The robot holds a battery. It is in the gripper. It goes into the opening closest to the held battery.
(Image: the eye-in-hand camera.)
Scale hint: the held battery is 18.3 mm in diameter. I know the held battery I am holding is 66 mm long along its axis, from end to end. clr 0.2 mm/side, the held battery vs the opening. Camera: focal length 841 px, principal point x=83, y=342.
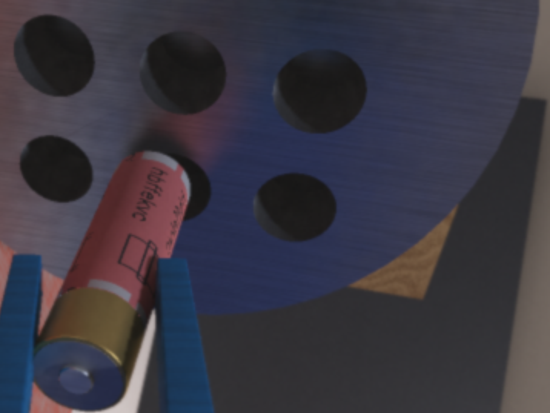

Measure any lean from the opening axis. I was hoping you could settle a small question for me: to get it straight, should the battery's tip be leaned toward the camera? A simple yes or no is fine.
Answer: Yes
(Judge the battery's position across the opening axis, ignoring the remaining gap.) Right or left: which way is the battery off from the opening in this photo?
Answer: It's off to the left.
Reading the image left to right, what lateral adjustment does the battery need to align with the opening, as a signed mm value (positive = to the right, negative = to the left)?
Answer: +5 mm
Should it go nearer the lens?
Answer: No
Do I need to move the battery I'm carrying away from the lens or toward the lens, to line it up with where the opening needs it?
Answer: I need to move it away from the lens.
